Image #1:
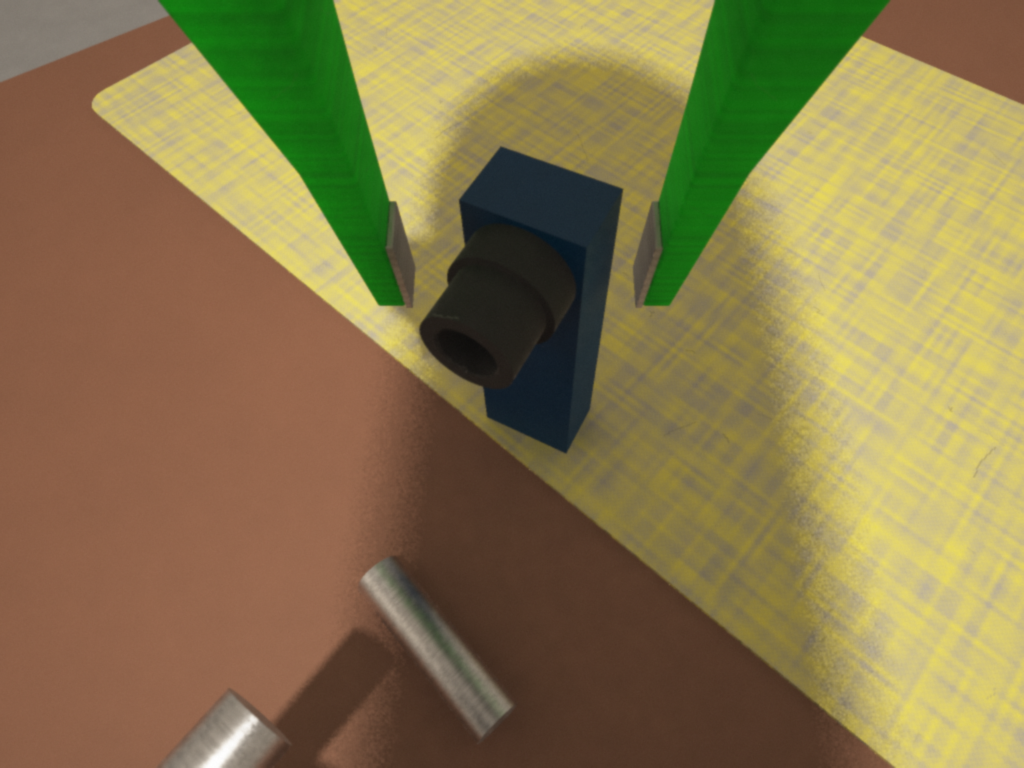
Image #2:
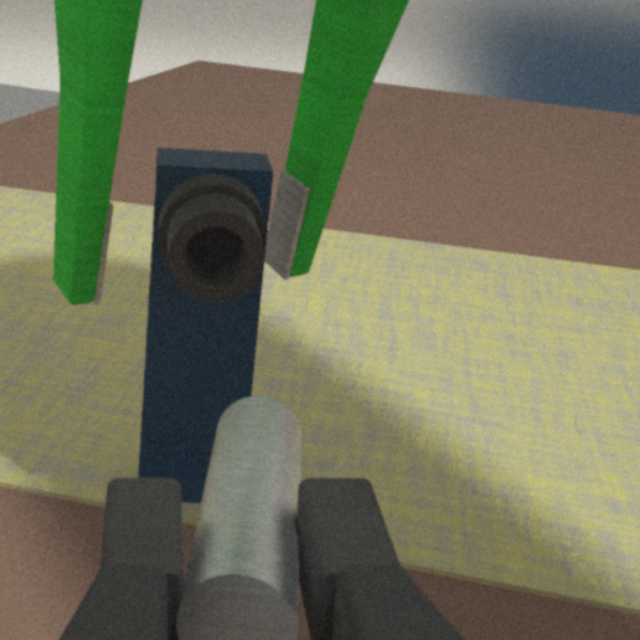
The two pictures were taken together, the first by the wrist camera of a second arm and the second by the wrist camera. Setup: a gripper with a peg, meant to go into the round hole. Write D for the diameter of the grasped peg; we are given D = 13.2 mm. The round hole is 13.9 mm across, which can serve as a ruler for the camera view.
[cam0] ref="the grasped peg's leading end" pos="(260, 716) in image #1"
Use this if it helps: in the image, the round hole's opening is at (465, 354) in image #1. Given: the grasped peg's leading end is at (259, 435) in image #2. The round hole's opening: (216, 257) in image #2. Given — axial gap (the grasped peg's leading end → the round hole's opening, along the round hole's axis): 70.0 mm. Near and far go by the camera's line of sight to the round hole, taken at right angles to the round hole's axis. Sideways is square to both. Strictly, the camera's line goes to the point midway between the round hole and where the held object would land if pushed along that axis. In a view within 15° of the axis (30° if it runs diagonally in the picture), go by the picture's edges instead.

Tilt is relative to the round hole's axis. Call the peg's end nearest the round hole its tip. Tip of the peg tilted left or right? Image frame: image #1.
Right

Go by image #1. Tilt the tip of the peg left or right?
Left

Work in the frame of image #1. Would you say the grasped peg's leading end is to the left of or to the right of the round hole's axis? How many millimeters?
right, 4.5 mm

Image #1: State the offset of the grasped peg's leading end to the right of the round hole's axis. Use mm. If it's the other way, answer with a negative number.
4.5

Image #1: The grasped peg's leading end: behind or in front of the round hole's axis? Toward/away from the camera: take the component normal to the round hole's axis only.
behind

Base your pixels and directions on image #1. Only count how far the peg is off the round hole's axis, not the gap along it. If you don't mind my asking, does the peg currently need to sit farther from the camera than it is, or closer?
closer
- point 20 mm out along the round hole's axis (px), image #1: (411, 436)
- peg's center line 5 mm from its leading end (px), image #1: (234, 745)
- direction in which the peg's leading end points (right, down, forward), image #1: [0.59, -0.65, 0.48]
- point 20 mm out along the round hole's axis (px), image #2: (221, 291)
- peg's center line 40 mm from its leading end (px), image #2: (242, 578)
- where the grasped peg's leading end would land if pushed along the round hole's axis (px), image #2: (229, 275)
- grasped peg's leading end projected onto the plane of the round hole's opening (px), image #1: (481, 371)
